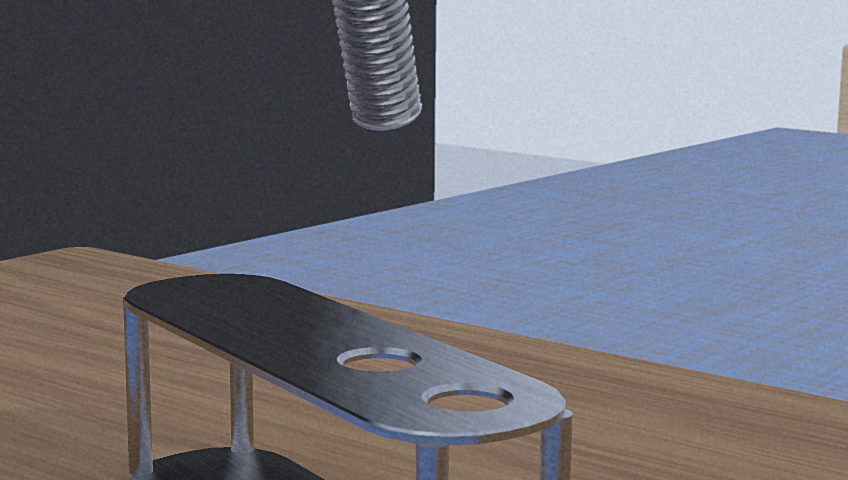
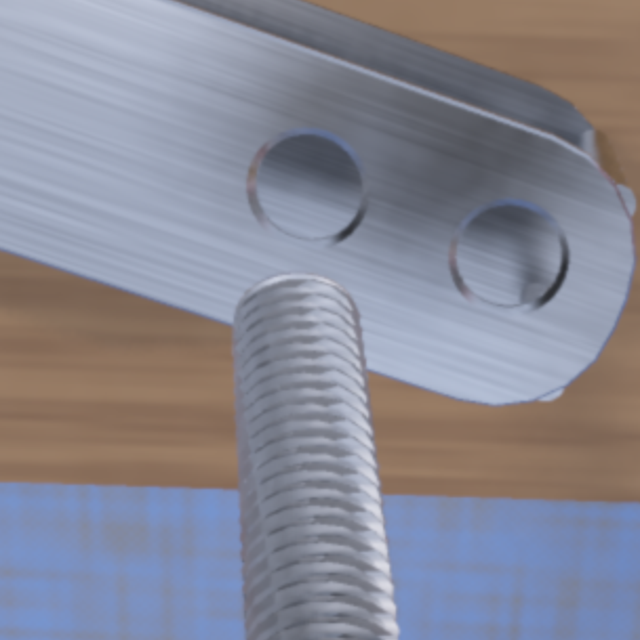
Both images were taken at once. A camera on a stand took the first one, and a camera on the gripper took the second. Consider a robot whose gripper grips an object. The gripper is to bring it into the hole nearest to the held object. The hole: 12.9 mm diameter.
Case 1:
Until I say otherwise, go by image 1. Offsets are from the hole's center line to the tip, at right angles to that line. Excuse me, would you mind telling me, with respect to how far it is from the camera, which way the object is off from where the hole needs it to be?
Too near the camera
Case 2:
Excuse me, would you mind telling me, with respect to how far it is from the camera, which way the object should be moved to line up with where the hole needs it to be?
Farther from the camera
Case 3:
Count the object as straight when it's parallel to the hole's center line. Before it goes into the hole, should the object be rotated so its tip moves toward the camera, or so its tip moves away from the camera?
It should be rotated so its tip moves toward the camera.
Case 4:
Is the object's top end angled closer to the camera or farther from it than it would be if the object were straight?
It's angled closer to the camera.
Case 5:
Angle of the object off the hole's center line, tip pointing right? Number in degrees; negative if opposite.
8
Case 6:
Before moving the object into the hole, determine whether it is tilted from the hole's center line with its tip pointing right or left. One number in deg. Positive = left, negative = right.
-8
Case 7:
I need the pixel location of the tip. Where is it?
(386, 112)
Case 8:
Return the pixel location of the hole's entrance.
(379, 358)
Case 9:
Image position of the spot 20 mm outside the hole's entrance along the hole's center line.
(379, 246)
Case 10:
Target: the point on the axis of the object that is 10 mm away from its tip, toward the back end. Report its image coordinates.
(378, 59)
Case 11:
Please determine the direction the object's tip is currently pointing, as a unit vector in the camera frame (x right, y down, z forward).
[0.11, 0.80, 0.59]
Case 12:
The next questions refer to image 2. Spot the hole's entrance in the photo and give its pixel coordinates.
(308, 189)
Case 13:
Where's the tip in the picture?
(296, 317)
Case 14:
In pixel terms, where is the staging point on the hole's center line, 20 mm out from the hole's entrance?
(287, 229)
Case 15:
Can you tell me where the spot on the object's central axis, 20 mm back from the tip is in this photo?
(308, 473)
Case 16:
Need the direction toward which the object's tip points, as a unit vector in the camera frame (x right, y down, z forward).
[-0.14, -0.73, 0.67]
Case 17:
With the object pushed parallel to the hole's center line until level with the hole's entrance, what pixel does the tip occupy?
(338, 212)
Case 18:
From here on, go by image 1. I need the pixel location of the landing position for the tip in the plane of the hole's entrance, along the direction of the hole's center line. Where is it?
(386, 366)
